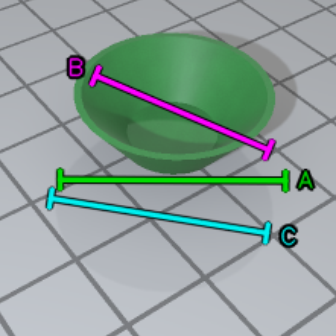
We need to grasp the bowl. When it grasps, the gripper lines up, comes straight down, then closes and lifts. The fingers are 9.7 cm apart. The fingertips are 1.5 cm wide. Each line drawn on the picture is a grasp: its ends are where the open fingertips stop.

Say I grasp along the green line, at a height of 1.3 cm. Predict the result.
A finger catches its edge, and pushes it aside.
